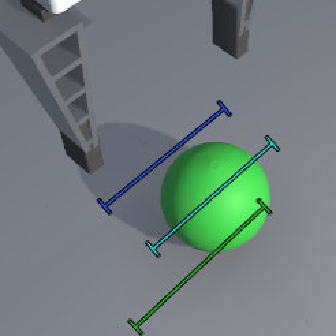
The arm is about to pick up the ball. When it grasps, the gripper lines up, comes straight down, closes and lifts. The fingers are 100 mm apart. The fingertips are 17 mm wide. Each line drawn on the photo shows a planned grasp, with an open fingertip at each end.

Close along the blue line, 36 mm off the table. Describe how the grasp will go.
It slips out as the fingers close.
